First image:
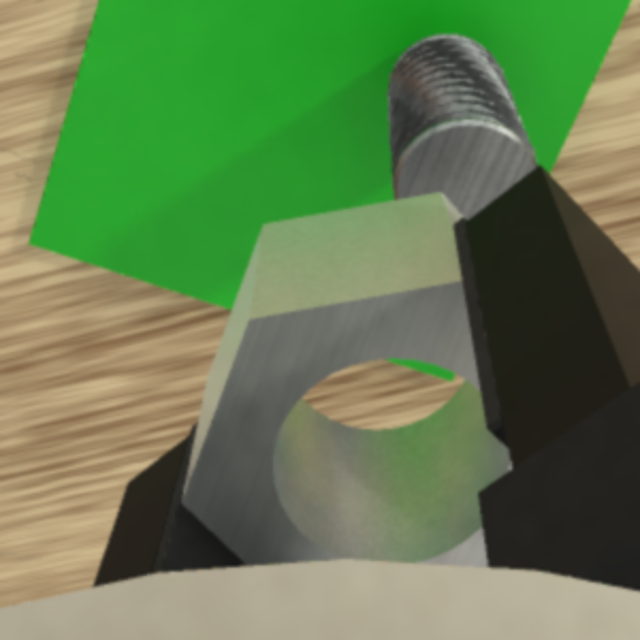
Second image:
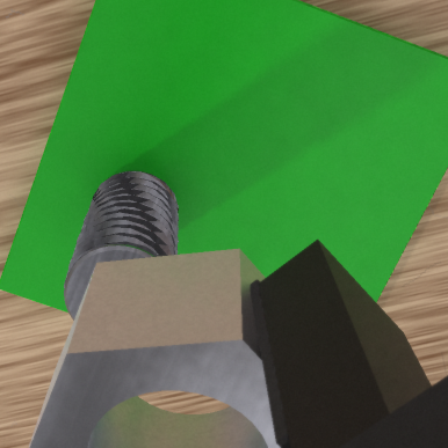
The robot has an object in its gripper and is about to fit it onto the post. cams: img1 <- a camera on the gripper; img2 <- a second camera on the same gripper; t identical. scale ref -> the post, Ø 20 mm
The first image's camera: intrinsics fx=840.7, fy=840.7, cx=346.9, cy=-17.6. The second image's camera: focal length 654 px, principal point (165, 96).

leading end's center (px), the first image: (378, 344)
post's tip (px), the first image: (467, 189)
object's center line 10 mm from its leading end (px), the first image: (385, 409)
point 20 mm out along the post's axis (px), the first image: (487, 282)
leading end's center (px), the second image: (187, 355)
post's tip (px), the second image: (118, 297)
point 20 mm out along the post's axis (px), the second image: (105, 376)
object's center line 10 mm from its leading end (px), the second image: (182, 413)
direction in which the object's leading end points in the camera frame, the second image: [0.09, -0.34, 0.94]
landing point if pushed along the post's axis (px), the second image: (187, 268)
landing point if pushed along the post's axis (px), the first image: (378, 227)
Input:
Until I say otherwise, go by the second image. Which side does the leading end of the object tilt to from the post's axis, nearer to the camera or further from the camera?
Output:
nearer
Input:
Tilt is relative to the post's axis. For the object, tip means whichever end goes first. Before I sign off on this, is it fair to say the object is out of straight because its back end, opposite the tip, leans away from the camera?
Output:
Yes
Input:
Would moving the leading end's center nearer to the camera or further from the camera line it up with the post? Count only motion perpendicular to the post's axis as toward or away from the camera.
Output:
further
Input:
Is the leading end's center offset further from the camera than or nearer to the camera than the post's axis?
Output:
nearer
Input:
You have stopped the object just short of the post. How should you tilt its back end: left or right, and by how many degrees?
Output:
Right, 3°
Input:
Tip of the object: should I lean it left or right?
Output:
Left.
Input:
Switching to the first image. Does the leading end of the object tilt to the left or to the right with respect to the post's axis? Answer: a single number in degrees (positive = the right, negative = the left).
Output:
-4
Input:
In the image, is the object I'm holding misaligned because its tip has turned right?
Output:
No
